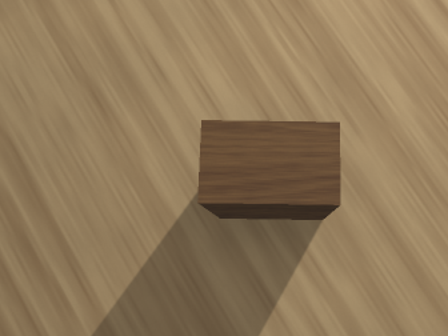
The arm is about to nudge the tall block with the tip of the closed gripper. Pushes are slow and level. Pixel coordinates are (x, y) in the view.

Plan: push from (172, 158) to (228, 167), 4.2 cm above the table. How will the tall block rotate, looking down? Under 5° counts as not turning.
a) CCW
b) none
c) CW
b
